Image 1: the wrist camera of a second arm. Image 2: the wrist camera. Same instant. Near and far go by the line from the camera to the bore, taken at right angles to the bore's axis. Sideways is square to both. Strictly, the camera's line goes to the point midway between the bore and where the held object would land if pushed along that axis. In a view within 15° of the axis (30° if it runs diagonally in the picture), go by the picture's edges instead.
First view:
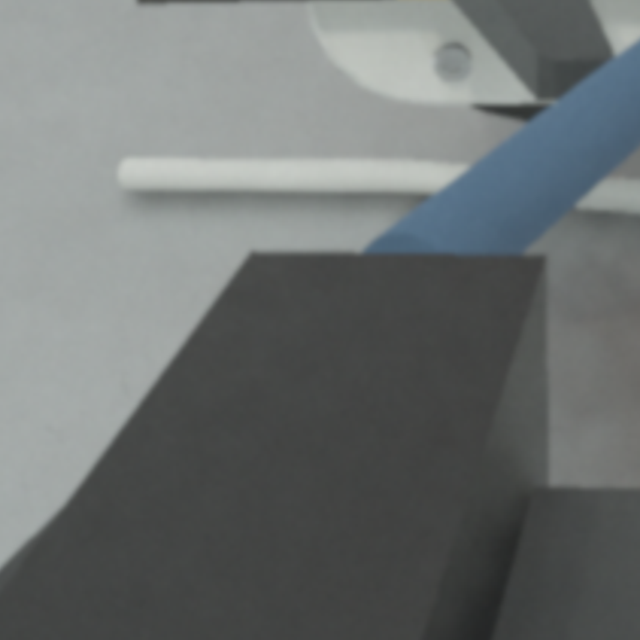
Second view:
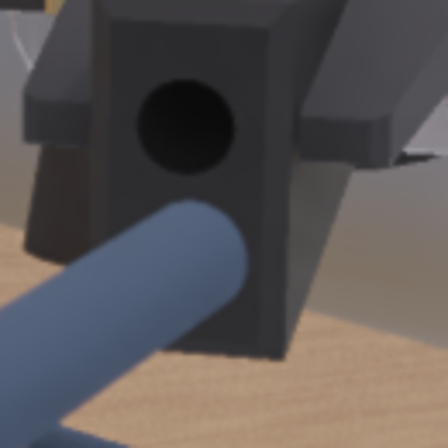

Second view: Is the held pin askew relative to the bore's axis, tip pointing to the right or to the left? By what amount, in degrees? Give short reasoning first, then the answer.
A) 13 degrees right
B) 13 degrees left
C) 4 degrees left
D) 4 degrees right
Tip at (194, 256)
20 mm back along its center line: (55, 347)
If it were straight, that would be at (138, 363)
The difference has a component of 80.1 px to the left
At about 17.93 px/mm, that's 80.1 / 17.93 = 4.5 mm
Its back end leans asin(4.5 / 20) = 13° that way, so its tip points to the right
So: A
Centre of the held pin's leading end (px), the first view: (404, 285)
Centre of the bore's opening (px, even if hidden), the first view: (411, 414)
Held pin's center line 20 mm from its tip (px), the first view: (517, 192)
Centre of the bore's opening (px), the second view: (185, 127)
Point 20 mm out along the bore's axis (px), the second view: (137, 203)
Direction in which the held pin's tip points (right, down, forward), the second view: [0.43, -0.19, 0.88]
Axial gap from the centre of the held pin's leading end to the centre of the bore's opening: 24.8 mm
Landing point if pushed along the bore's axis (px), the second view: (247, 155)
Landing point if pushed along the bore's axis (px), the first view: (325, 444)
